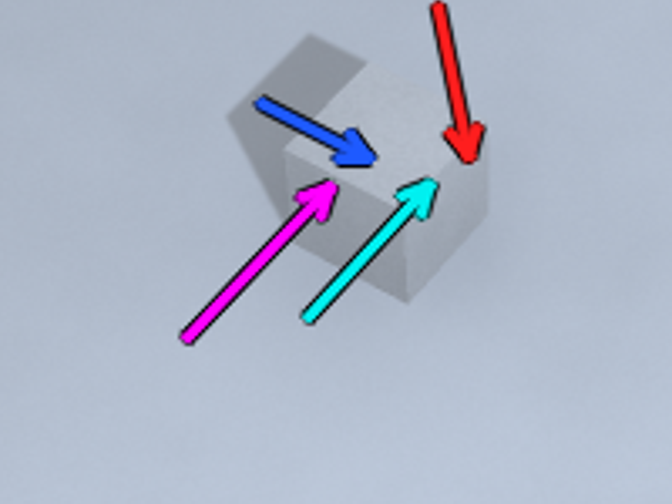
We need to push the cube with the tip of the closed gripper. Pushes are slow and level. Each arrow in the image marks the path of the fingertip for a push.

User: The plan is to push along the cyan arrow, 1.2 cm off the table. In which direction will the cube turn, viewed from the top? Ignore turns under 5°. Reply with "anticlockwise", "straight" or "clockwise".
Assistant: anticlockwise
